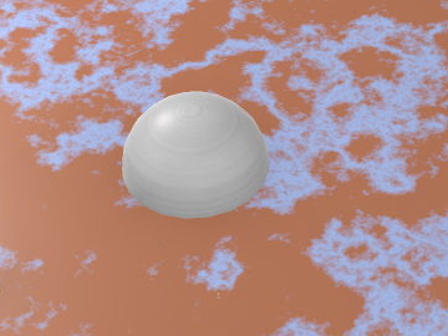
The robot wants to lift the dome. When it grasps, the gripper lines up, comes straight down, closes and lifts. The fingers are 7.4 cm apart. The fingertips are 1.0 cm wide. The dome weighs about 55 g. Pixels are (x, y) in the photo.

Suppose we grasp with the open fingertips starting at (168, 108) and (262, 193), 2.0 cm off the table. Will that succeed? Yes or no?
No
